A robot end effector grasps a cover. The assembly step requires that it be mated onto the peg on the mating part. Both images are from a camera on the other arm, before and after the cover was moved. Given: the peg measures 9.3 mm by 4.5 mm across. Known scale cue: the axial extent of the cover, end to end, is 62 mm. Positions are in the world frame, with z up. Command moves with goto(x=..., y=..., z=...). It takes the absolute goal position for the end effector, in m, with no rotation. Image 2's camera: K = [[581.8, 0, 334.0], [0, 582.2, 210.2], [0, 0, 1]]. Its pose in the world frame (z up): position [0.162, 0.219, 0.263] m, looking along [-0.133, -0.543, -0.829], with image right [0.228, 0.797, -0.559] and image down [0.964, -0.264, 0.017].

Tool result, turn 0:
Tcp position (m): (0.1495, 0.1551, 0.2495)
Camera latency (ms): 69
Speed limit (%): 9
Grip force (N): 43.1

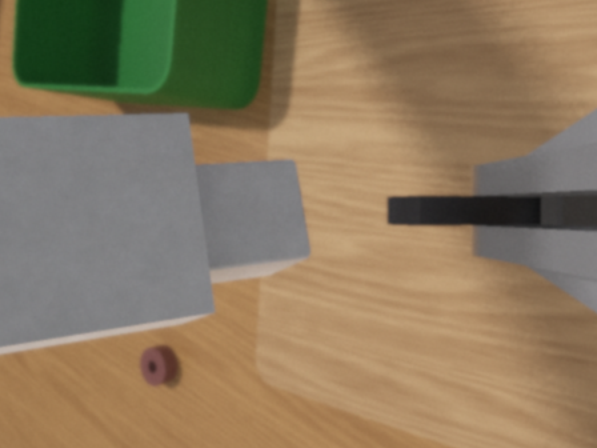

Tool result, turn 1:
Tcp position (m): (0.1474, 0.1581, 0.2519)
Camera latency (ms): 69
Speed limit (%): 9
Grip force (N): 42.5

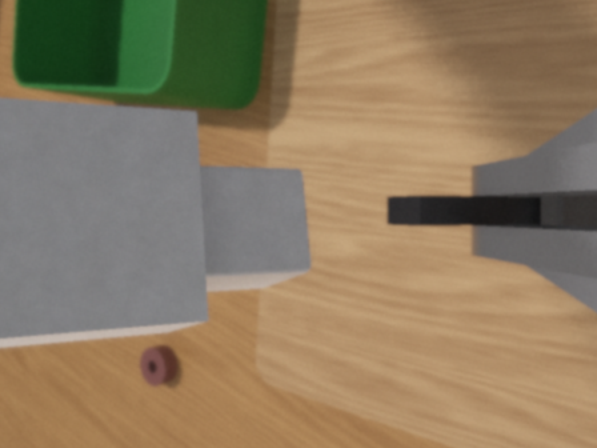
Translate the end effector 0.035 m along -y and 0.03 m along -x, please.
goto(x=0.1174, y=0.1231, z=0.2519)

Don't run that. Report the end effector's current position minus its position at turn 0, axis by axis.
(-0.0021, 0.0030, 0.0024)

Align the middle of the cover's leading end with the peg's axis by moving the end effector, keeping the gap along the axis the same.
goto(x=0.1420, y=0.1474, z=0.2451)

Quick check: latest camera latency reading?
69 ms
